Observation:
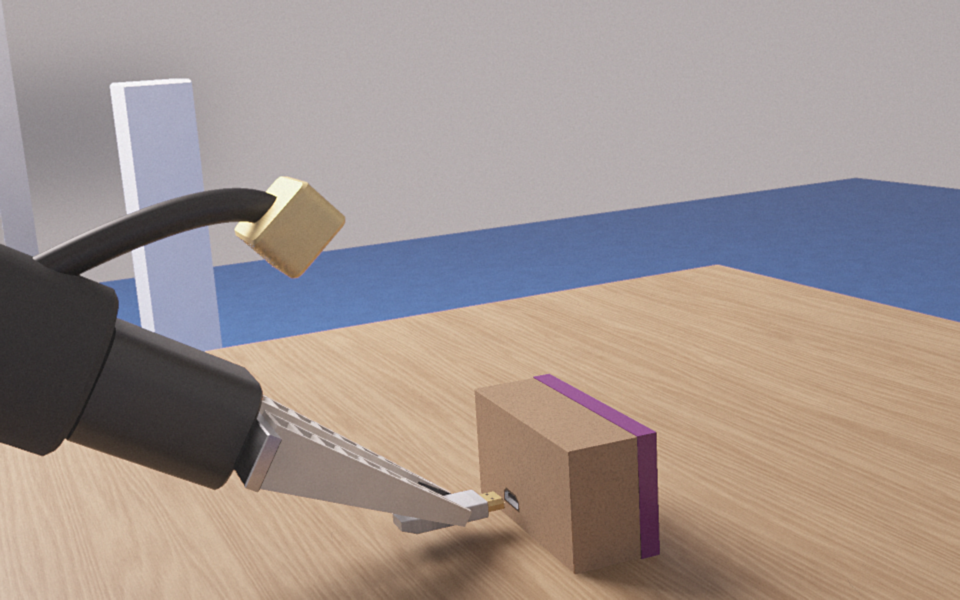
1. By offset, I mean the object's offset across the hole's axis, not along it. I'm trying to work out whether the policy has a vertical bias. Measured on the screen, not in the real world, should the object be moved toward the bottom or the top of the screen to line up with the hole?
Bottom
